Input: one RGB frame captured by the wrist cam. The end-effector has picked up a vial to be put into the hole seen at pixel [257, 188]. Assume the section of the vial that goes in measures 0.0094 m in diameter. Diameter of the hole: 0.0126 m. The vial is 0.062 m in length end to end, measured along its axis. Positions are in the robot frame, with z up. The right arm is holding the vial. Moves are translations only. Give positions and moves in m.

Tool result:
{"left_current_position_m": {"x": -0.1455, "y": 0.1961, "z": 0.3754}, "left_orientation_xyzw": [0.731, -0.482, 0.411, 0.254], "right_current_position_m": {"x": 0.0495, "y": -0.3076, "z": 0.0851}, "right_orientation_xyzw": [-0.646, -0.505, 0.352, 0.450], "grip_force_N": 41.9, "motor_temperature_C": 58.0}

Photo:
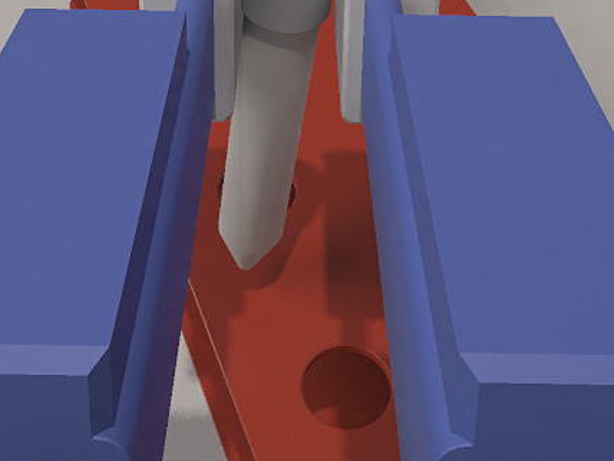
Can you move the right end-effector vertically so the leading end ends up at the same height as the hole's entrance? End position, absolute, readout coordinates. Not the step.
{"x": 0.0495, "y": -0.3076, "z": 0.0803}
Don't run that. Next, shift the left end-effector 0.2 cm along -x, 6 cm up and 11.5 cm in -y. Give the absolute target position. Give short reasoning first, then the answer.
Now at {"x": -0.1455, "y": 0.1961, "z": 0.3754}
Move by {"x": -0.0020, "y": -0.1150, "z": 0.0600}
x: -0.1455 - 0.0020 = -0.1475
y: 0.1961 - 0.1150 = 0.0811
z: 0.3754 + 0.0600 = 0.4354
Answer: {"x": -0.1475, "y": 0.0811, "z": 0.4354}
